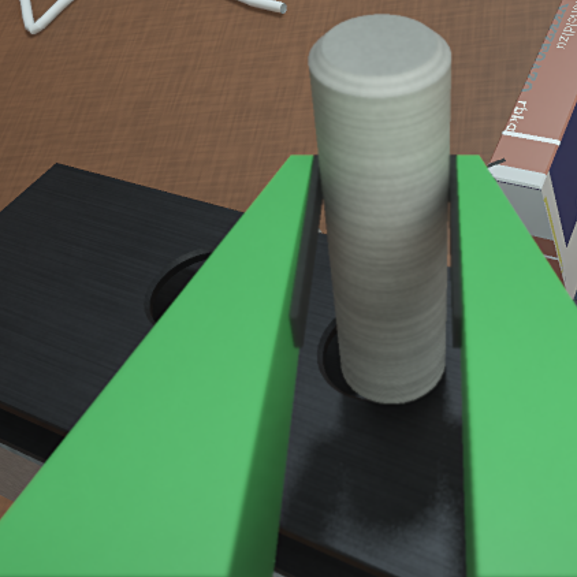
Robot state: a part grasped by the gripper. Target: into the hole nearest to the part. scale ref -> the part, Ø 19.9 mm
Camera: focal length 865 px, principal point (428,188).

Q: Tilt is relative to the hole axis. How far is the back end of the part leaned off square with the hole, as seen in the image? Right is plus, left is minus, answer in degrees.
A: 8°
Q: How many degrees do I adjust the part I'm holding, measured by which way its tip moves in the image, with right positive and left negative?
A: 8°
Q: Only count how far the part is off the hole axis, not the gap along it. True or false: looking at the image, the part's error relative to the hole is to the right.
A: True
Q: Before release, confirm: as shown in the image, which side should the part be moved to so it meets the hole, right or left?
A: Left
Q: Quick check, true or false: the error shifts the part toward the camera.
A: True
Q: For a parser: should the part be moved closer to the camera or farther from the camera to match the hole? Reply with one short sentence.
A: It should be moved farther from the camera.
